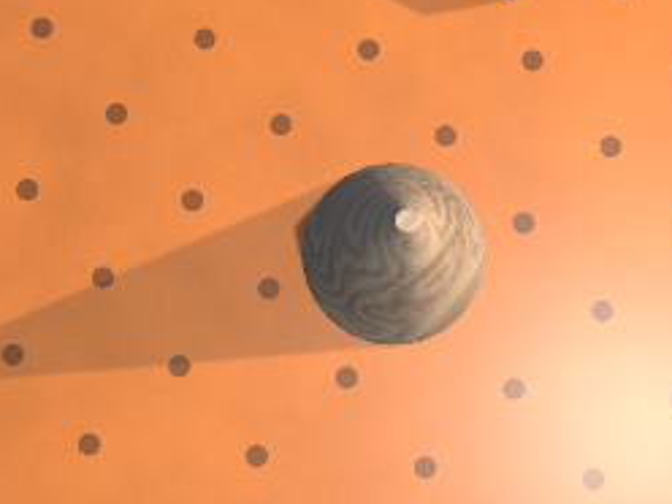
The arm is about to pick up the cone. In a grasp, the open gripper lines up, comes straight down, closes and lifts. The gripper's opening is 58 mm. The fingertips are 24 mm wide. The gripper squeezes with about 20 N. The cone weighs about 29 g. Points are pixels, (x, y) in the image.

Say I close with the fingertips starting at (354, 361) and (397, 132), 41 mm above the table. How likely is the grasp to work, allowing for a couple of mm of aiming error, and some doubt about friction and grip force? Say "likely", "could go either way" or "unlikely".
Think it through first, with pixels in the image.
Way in: clear.
The fingers overlap it by 24 mm from their tips.
Width at the pads: 20 mm
Once gripped, the pads press on it about 20° from head-on.
Weight: about 29 g
Center of mass: (396, 245), 1 mm horizontally from the middle of where it's gripped
The pads can hold that.
Answer: likely
